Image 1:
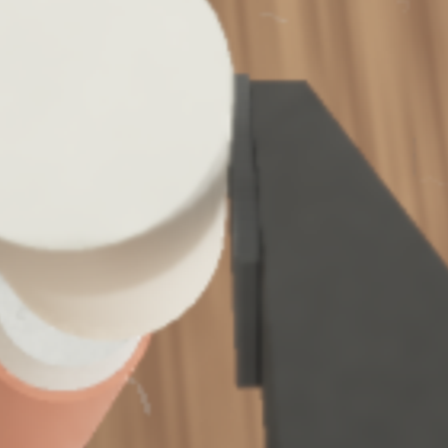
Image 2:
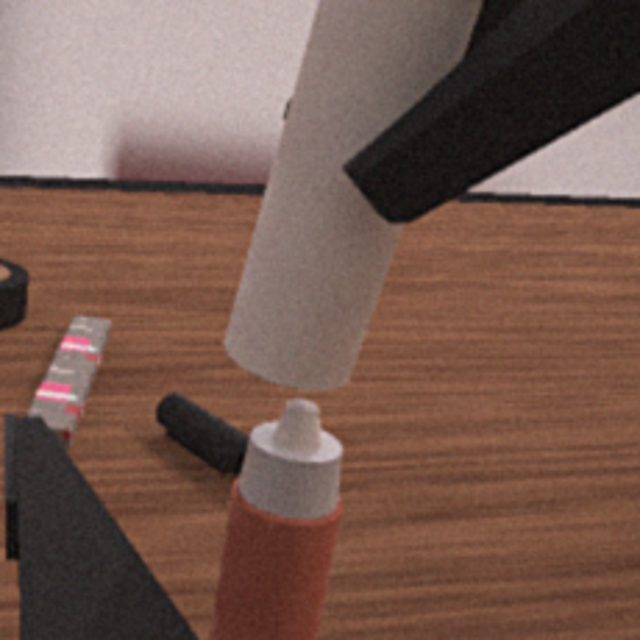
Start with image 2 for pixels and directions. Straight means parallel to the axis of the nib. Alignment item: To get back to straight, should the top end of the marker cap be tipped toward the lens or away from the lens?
The top end should be tipped 5° away from the lens.
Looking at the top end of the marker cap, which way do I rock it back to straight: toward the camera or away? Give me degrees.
Away from the camera, 5°
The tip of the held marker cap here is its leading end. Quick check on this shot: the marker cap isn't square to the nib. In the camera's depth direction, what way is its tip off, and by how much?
Away from the camera, 5°
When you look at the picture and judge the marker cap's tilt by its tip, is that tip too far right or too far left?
The tip is too far left.
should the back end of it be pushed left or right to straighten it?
left
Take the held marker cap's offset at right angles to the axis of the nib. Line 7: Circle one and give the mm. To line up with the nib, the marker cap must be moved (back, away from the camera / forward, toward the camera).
Forward, toward the camera, 0.9 mm
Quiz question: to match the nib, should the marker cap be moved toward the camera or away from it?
Toward it
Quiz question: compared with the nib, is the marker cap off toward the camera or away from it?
Away from it
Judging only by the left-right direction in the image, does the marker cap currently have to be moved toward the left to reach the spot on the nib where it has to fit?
No
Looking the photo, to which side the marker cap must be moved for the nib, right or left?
Right
